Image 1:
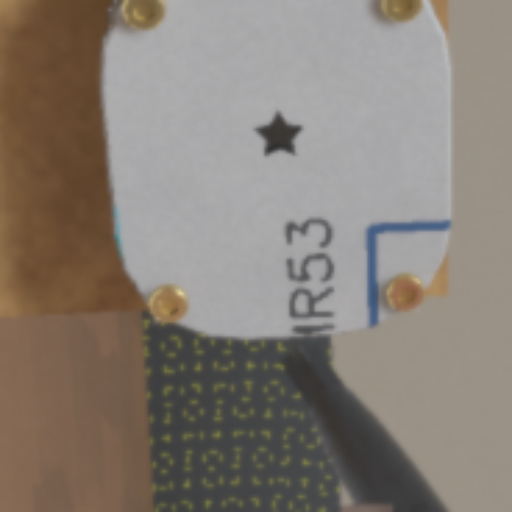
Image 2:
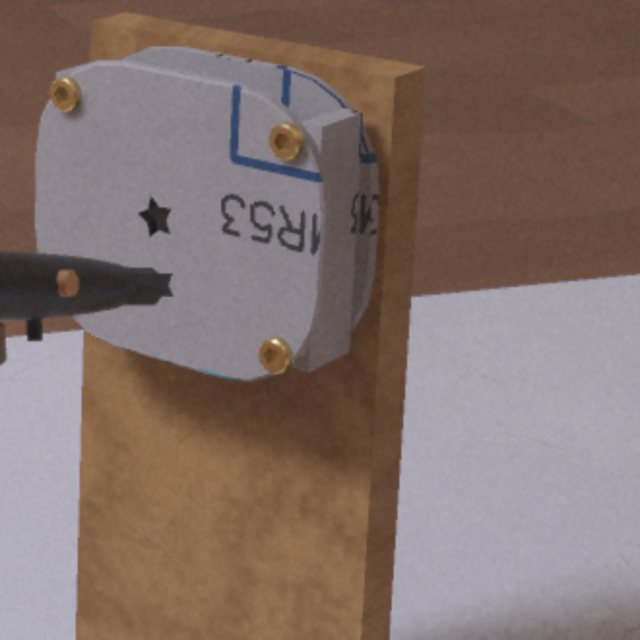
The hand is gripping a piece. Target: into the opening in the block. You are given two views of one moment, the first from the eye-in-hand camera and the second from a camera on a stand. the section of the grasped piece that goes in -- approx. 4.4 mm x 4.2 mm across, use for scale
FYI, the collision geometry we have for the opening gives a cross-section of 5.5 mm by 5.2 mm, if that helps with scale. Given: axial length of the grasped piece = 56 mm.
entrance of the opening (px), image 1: [279, 135]
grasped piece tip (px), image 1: [299, 357]
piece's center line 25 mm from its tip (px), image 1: [382, 482]
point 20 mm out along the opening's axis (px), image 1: [287, 197]
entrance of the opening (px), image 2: [155, 218]
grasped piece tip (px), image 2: [159, 286]
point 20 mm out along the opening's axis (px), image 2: [58, 254]
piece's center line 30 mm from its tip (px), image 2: [19, 286]
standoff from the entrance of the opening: 22.4 mm
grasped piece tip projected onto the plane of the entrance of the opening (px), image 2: [266, 242]
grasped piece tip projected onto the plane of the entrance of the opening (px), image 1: [289, 276]
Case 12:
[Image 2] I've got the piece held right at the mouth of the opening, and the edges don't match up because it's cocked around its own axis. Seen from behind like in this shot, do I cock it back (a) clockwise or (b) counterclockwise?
a
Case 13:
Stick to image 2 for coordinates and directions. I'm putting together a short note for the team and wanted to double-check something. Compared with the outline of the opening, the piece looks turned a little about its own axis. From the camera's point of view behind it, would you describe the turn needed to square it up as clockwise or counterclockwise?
Clockwise
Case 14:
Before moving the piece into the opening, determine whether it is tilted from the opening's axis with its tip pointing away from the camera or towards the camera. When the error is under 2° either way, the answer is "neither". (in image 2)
away
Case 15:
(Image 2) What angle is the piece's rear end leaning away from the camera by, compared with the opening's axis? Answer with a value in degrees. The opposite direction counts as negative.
-12
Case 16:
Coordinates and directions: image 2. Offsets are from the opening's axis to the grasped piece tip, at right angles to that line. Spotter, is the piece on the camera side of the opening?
Yes
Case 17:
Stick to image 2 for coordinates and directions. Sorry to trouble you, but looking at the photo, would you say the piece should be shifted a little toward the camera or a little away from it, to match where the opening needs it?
away
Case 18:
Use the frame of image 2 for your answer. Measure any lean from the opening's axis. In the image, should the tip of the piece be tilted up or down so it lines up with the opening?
up
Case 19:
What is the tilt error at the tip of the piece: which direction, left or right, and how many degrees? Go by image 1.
Left, 15°
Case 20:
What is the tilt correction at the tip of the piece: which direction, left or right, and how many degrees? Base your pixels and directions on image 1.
Right, 15°
